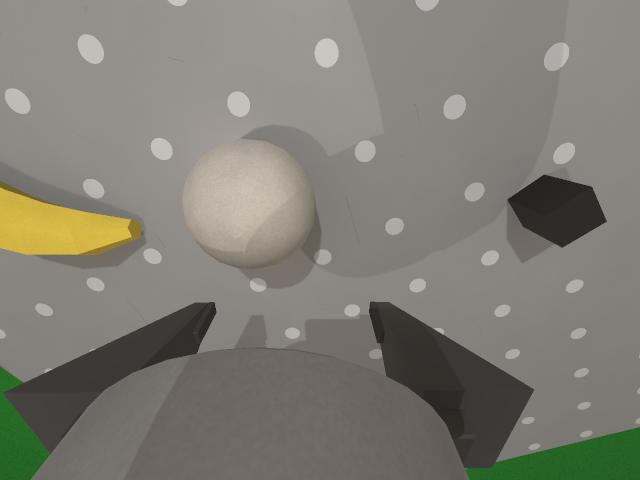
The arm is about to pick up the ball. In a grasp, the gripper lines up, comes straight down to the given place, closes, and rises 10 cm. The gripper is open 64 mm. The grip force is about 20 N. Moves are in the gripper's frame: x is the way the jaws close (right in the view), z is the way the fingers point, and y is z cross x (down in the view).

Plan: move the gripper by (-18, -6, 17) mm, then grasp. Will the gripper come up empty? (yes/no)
yes

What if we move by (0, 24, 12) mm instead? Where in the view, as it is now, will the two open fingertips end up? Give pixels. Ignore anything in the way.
(232, 329) and (360, 328)

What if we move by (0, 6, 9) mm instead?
(225, 303) and (364, 303)

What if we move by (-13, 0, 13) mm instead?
(197, 288) and (336, 288)
